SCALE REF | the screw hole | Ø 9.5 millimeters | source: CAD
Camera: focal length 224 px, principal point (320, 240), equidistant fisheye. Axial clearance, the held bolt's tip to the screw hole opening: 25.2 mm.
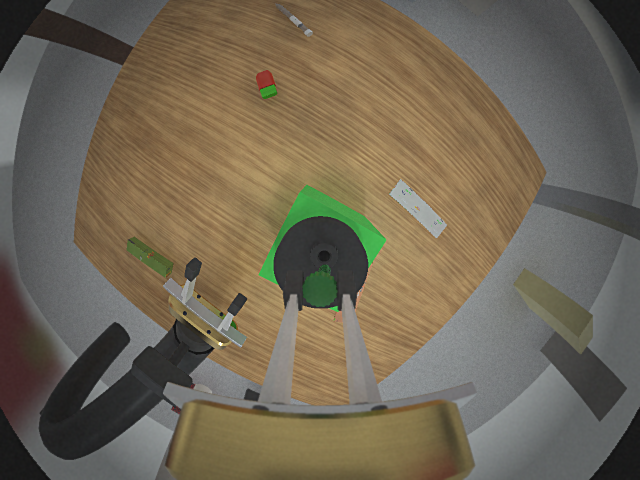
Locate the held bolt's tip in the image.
(325, 269)

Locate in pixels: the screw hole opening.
(324, 256)

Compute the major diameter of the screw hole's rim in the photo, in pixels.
12

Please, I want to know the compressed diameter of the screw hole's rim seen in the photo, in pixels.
11

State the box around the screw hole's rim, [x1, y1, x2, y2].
[318, 251, 330, 262]

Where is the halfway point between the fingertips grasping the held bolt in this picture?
(319, 279)

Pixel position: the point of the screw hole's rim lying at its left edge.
(318, 256)

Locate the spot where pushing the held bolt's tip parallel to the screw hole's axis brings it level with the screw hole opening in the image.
(324, 255)

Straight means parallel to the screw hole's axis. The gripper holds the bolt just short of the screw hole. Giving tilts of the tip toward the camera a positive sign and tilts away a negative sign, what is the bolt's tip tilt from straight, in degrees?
-4.9°

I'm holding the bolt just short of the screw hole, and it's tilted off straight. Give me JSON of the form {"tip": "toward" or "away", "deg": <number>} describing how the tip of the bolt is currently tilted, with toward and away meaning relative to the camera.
{"tip": "away", "deg": 4.9}

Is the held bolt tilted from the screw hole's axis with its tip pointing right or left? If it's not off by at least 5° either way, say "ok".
Right

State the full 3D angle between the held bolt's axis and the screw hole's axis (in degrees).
7.7
